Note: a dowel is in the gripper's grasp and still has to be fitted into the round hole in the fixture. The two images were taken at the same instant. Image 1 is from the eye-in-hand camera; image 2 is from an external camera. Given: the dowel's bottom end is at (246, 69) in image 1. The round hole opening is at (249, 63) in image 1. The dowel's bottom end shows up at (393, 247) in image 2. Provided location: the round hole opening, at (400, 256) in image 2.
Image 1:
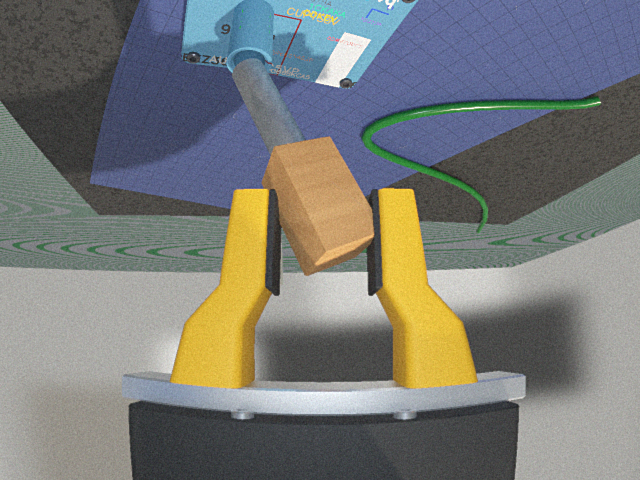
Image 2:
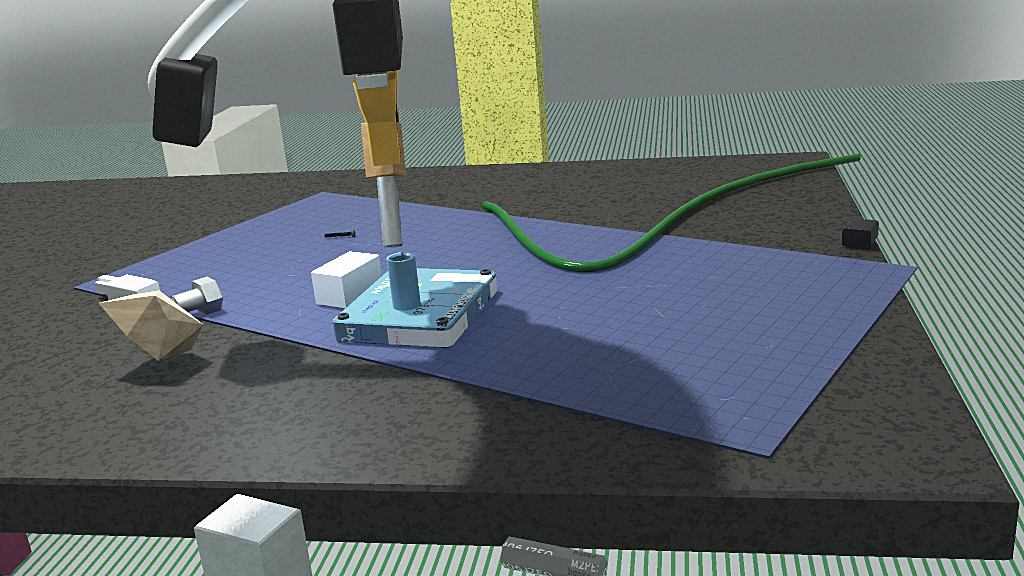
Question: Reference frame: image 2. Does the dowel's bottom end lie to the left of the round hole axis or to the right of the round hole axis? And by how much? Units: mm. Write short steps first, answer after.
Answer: Tip at (393, 247), round hole at (400, 256)
Gap along the axis ≈ 5.8 mm
Pushed straight in, it lands at (394, 257)
Its miss has a component of 6.1 px to the left
Scale that way ≈ 1.88 px/mm
Offset = 6.1 / 1.88 = 3.2 mm
=> Left, 3.2 mm

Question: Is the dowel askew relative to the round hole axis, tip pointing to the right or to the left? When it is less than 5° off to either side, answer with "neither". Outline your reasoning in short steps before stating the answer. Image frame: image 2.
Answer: Tip at (393, 247)
30 mm back along its center line: (387, 191)
If it were straight, that would be at (386, 192)
The difference has a component of 1.5 px to the right
At about 1.91 px/mm, that's 1.5 / 1.91 = 0.8 mm
Its back end leans asin(0.8 / 30) = 2° that way, so its tip points to the left
=> neither

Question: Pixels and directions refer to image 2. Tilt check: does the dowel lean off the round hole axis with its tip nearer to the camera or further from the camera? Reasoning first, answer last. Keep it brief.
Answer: If it were straight, the dowel would be seen about 72° from end-on
It's seen about 94° from end-on
Its back end leans 94 - 72 = 22° further from the camera, so its tip points nearer to the camera
=> Nearer
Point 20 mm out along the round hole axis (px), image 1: (245, 109)
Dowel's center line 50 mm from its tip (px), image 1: (314, 198)
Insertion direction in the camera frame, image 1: [-0.05, -0.96, 0.27]
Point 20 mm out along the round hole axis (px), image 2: (396, 221)
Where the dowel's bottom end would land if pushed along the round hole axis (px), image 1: (247, 56)

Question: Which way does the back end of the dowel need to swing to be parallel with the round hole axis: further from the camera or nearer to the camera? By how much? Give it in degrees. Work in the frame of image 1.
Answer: Further, 5°
